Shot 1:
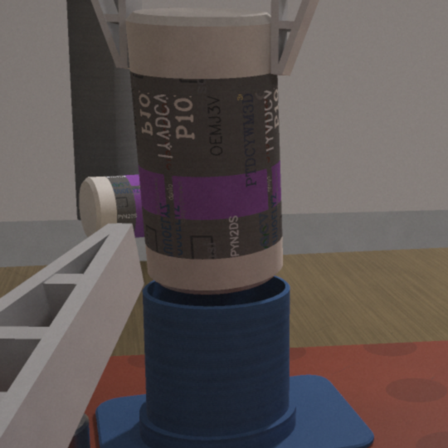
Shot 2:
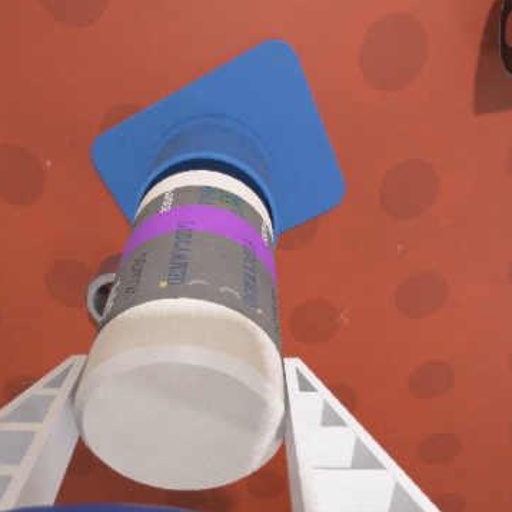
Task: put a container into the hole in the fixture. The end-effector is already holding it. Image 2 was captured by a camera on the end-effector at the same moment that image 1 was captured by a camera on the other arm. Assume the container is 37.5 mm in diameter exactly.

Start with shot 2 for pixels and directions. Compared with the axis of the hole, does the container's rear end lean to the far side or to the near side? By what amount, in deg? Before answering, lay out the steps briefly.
Leading end at (204, 234)
50 mm back along its center line: (189, 353)
If it were straight, that would be at (189, 328)
The difference has a component of 24.9 px to the far side
At about 4.17 px/mm, that's 24.9 / 4.17 = 6.0 mm
Its rear end leans asin(6.0 / 50) = 7° that way, so its leading end points to the near side
Answer: 7° to the far side
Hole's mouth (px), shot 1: (217, 286)
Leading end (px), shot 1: (217, 271)
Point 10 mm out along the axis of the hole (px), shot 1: (217, 252)
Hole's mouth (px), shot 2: (205, 229)
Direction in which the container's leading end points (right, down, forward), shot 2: [0.00, -0.67, 0.75]
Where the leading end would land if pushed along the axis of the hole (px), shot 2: (205, 228)
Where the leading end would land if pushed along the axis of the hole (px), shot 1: (217, 286)
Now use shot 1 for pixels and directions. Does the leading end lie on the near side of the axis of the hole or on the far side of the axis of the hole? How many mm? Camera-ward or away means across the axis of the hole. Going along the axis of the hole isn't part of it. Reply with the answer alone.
0.1 mm to the far side
